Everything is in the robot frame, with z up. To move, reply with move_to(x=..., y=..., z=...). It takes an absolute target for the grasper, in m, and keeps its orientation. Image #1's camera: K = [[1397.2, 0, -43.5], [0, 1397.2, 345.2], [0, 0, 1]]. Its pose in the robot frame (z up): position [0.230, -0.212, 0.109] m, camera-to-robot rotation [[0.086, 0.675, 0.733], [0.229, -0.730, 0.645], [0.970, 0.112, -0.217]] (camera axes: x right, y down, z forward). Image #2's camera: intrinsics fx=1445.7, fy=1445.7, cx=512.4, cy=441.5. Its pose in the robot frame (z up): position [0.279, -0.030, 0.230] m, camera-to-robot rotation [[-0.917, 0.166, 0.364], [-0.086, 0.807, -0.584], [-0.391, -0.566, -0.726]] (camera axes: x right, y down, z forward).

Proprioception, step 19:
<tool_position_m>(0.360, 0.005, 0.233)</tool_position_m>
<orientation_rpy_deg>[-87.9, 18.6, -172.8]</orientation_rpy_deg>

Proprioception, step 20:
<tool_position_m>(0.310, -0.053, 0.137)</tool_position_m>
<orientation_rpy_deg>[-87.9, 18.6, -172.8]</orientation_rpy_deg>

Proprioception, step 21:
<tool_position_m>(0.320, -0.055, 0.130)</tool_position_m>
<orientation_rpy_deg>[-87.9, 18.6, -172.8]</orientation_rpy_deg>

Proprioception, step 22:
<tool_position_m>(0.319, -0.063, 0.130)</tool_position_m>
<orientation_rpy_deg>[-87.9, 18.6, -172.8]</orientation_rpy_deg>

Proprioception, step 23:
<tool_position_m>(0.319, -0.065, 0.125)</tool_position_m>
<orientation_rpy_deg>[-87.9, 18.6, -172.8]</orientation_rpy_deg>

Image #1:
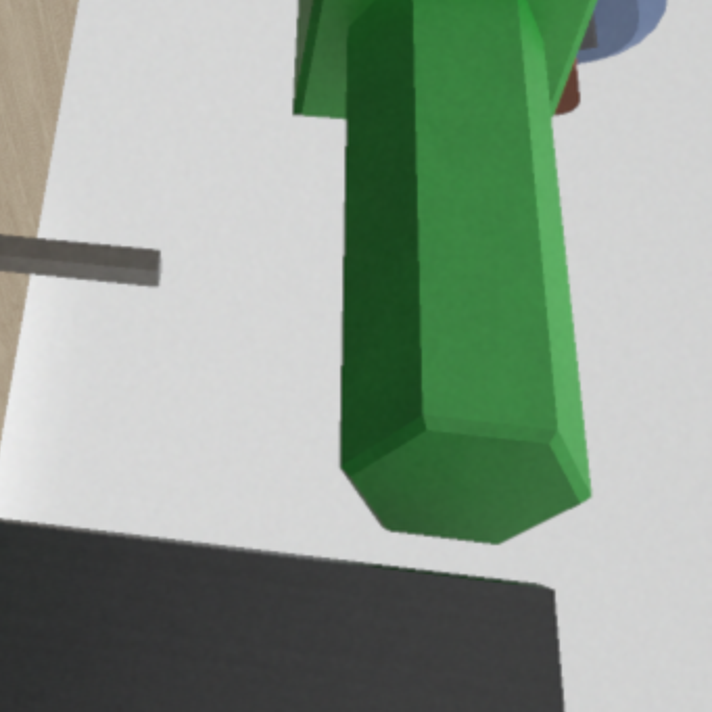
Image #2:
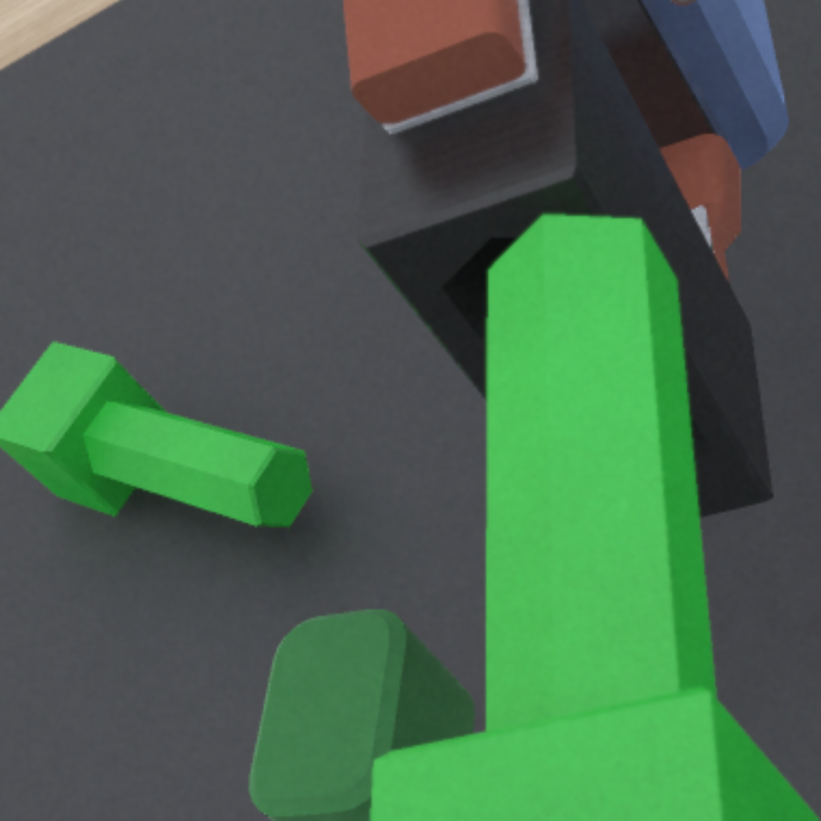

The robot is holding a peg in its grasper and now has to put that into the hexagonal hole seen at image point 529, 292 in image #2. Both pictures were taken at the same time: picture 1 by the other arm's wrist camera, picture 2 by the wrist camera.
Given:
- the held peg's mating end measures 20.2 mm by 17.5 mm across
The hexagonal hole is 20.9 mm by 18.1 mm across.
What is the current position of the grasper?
(0.319, -0.065, 0.125)
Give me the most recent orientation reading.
[-87.9, 18.6, -172.8]
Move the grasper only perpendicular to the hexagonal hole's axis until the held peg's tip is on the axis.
move_to(x=0.329, y=-0.065, z=0.115)
